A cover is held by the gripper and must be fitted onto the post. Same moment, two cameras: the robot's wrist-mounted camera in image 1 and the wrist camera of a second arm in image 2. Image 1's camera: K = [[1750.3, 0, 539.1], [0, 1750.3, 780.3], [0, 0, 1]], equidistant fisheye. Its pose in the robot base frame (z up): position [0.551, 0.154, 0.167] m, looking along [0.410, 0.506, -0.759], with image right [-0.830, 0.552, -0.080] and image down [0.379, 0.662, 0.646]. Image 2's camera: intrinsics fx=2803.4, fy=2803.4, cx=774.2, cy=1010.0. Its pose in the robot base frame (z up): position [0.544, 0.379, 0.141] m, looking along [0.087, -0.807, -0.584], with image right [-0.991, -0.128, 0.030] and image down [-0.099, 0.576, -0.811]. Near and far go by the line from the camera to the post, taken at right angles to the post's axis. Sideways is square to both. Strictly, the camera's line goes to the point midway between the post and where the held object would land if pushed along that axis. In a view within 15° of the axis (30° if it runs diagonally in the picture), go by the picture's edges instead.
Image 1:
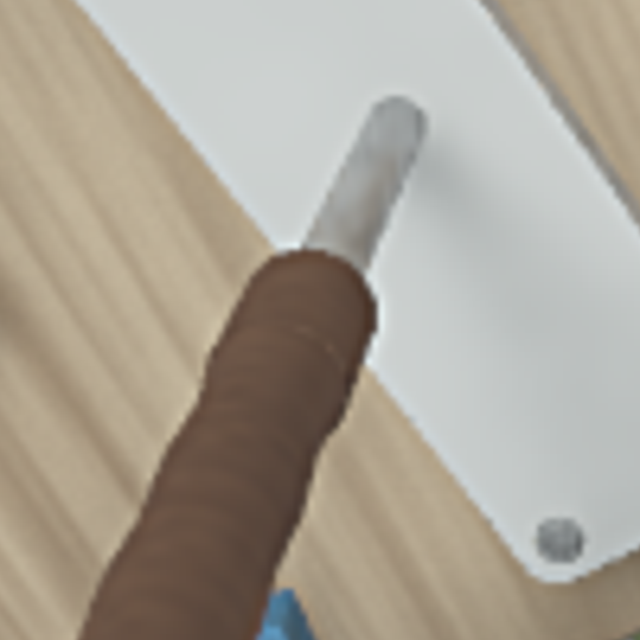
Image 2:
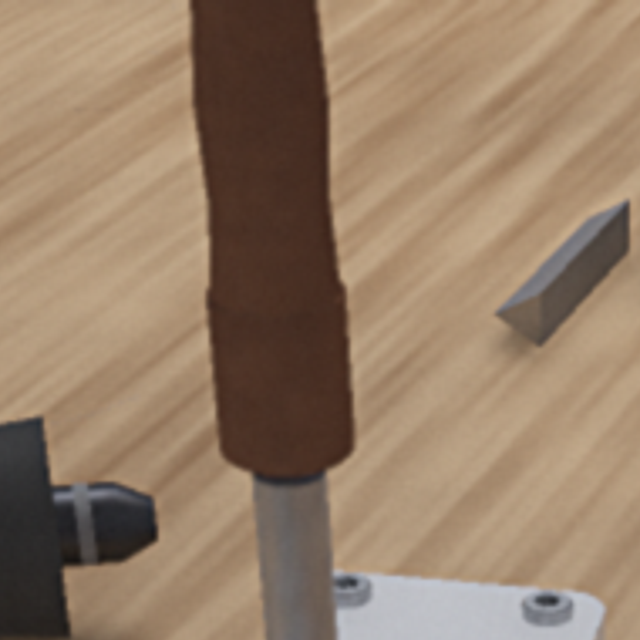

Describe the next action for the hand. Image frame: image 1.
It's lined up and straight, so slide it straight on.
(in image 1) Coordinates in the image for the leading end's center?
(310, 309)
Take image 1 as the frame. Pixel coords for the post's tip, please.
(315, 300)
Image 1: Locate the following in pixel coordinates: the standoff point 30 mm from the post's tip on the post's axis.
(224, 505)
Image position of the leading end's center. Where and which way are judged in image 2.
(288, 449)
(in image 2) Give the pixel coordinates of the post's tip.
(289, 471)
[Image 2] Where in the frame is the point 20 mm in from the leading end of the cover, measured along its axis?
(268, 193)
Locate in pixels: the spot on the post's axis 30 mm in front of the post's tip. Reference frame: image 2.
(259, 79)
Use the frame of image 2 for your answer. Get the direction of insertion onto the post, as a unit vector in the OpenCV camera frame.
[-0.03, 0.81, 0.58]
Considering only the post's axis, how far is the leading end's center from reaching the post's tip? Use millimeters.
2 mm
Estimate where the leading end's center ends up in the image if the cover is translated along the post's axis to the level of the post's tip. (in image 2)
(289, 470)
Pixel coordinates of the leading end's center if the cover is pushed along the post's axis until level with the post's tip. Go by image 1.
(315, 299)
